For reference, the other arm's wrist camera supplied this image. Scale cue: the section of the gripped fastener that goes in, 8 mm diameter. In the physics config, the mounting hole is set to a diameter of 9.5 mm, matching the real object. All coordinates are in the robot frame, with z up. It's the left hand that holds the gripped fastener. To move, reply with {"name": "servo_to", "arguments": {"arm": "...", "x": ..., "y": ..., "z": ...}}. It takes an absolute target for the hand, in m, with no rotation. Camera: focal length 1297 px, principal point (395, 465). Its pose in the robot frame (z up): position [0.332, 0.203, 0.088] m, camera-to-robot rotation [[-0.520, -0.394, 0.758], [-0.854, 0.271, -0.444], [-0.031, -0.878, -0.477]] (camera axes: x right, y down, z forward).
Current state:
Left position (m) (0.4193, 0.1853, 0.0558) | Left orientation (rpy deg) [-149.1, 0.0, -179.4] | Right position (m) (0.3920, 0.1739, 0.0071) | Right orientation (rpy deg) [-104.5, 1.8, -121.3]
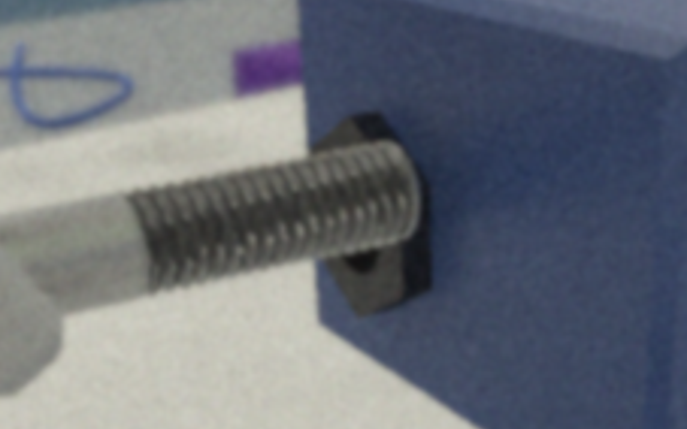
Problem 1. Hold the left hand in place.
{"name": "servo_to", "arguments": {"arm": "left", "x": 0.4193, "y": 0.1853, "z": 0.0558}}
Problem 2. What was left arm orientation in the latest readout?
[-149.1, 0.0, -179.4]
